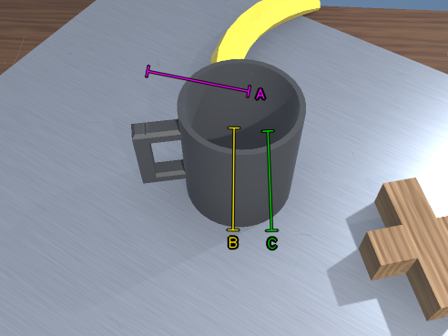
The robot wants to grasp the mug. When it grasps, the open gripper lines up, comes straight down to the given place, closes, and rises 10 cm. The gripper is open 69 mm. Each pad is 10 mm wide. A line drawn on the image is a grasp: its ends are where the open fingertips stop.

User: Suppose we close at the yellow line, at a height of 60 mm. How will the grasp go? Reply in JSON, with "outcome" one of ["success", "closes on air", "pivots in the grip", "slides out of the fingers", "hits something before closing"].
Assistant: {"outcome": "success"}
